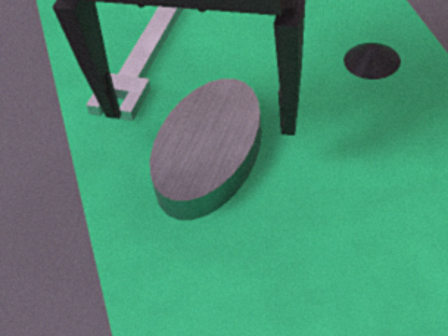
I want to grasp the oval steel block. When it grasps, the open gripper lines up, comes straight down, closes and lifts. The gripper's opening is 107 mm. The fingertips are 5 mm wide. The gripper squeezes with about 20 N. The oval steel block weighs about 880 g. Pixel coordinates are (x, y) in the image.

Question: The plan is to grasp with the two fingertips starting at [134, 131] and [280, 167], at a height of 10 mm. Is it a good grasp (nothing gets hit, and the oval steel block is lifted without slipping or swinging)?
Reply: Yes.
